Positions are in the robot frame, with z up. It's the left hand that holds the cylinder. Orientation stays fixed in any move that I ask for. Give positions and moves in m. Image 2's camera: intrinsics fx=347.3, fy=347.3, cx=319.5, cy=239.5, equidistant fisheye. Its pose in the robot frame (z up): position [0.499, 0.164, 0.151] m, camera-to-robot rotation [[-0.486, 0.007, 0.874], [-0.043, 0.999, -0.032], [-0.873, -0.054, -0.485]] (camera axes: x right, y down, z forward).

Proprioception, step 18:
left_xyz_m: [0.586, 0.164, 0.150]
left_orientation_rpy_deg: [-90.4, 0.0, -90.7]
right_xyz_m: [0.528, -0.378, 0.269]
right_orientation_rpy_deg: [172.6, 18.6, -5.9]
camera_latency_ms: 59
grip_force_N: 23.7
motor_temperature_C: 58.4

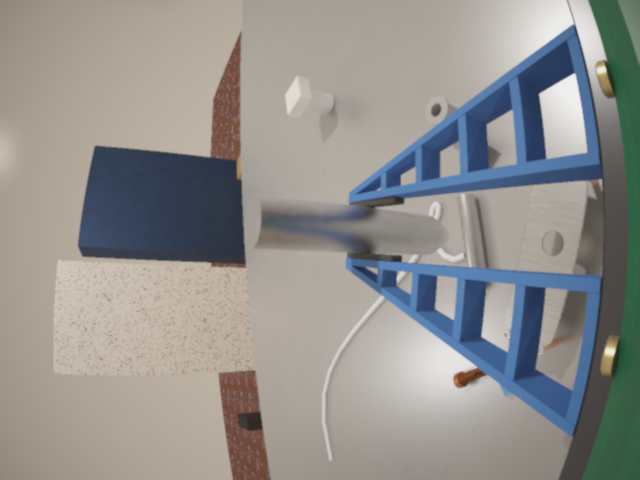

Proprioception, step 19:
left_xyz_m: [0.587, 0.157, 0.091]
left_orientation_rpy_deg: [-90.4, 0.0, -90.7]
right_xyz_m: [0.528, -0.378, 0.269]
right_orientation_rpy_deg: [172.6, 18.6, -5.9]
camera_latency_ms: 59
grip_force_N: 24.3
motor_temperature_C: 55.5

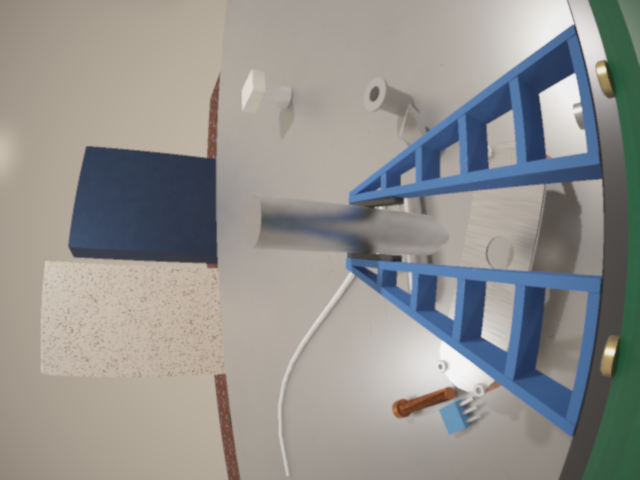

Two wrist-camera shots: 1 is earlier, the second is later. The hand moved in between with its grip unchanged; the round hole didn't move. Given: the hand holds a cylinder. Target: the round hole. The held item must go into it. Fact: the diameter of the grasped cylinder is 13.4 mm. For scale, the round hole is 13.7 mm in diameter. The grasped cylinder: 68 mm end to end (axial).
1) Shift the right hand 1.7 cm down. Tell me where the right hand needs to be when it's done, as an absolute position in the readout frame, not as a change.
[0.528, -0.378, 0.252]
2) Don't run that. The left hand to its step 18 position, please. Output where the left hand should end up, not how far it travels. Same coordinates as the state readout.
[0.586, 0.164, 0.150]
